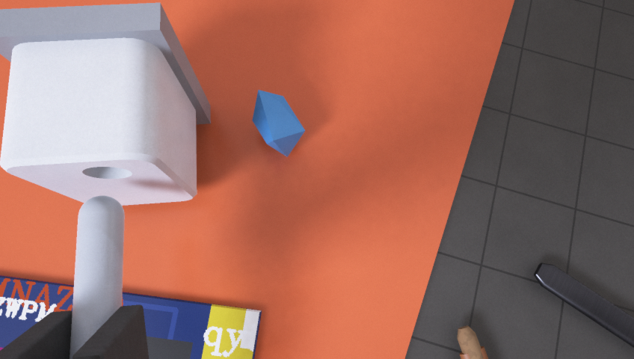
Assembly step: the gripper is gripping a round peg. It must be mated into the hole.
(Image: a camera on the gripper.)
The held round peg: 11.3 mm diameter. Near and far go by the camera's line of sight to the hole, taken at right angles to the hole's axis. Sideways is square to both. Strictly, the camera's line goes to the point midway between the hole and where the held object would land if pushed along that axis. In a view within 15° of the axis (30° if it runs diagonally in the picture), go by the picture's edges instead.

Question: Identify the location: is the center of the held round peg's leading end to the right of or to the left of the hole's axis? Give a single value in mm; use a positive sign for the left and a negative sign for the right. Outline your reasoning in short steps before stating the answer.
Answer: Leading end at (102, 196), hole at (107, 173)
Gap along the axis ≈ 5.5 mm
Pushed straight in, it lands at (103, 176)
Its miss has a component of 3.9 px to the left
Scale that way ≈ 4.08 px/mm
Offset = 3.9 / 4.08 = 1.0 mm
Final answer: 1.0
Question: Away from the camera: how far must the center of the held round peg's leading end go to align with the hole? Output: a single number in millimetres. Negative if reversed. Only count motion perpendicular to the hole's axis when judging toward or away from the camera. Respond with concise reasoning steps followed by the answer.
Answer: Leading end at (102, 196), hole at (107, 173)
Gap along the axis ≈ 5.5 mm
Pushed straight in, it lands at (103, 176)
Its miss has a component of 4.0 px further from the camera
Scale that way ≈ 0.97 px/mm
Offset = 4.0 / 0.97 = 4.1 mm
Final answer: -4.1
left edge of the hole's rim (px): (82, 172)
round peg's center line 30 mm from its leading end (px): (97, 310)
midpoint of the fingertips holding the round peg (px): (101, 345)
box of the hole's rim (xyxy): [82, 166, 132, 178]
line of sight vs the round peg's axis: 77 deg
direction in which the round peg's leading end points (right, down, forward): [-0.08, -0.97, 0.25]
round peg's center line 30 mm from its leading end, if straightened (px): (97, 310)
